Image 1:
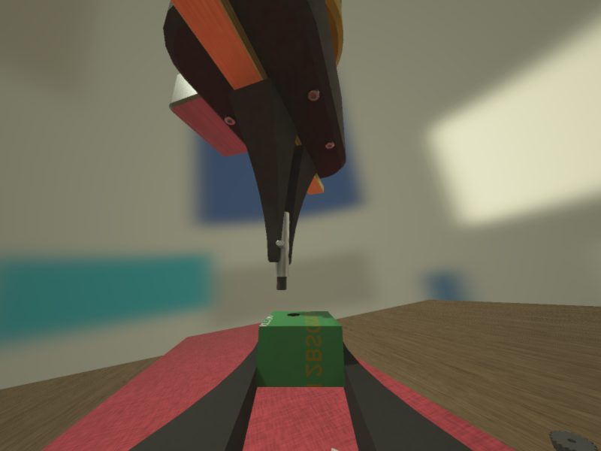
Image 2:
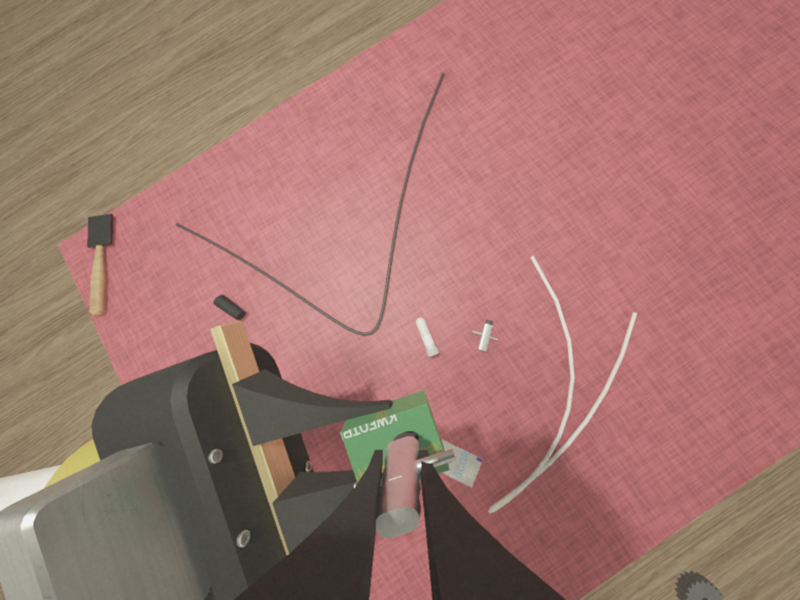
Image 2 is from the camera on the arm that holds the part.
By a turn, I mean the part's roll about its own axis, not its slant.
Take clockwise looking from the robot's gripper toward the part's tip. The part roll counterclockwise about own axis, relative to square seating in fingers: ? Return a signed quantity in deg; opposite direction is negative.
20
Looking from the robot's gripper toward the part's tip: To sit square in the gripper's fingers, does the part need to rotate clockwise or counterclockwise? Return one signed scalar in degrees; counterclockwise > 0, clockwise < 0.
-20
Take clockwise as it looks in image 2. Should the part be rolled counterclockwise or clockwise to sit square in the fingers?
clockwise
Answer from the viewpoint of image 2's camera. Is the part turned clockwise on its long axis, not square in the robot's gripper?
no
